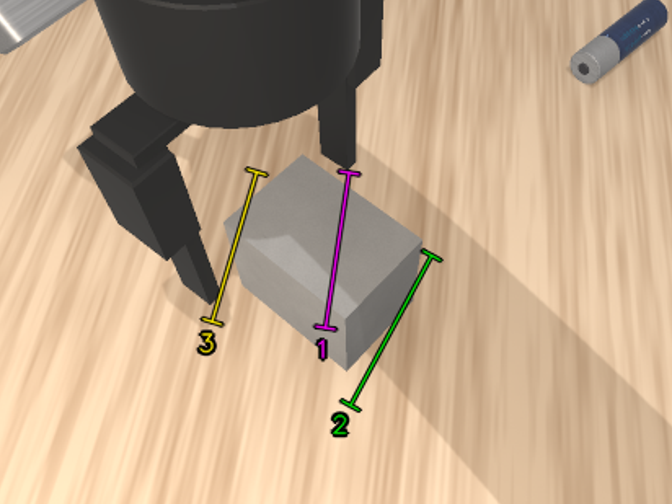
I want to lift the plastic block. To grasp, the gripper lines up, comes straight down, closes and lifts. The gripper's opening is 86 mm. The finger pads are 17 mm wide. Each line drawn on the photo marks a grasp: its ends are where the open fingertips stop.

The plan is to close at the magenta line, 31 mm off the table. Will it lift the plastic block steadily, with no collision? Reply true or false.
false
